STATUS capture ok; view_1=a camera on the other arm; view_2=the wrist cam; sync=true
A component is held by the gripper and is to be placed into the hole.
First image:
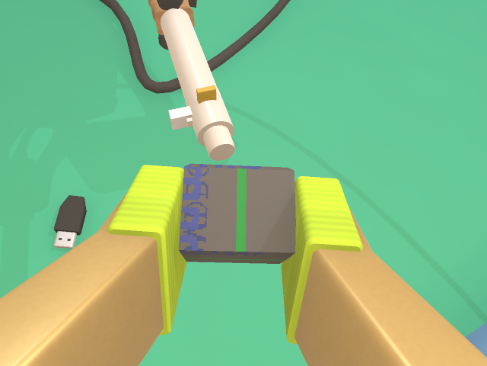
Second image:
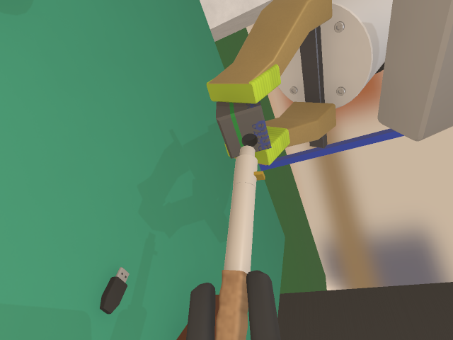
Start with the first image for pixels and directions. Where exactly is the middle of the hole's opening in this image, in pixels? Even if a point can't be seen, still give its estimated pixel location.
(222, 177)
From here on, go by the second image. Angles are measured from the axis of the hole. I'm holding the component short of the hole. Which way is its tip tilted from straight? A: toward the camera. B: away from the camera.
A
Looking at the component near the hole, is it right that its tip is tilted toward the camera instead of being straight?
Yes
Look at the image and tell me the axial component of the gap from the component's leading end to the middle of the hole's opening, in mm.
6.0
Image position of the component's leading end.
(247, 149)
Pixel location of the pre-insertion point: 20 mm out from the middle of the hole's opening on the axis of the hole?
(254, 170)
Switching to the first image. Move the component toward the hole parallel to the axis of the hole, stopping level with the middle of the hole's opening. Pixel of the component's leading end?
(221, 179)
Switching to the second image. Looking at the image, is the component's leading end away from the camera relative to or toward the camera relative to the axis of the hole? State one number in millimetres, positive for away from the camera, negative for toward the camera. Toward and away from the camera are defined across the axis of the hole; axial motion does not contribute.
0.3
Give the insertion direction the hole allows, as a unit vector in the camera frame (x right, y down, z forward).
[-0.02, -0.61, 0.79]
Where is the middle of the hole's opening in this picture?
(249, 140)
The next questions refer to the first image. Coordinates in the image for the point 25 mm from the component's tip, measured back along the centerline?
(194, 73)
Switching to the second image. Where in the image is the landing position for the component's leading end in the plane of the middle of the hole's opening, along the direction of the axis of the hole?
(246, 141)
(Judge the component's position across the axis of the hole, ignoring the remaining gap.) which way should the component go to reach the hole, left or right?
right
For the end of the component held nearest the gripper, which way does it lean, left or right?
left
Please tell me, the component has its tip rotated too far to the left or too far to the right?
Too far to the right.
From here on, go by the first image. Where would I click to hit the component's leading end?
(222, 152)
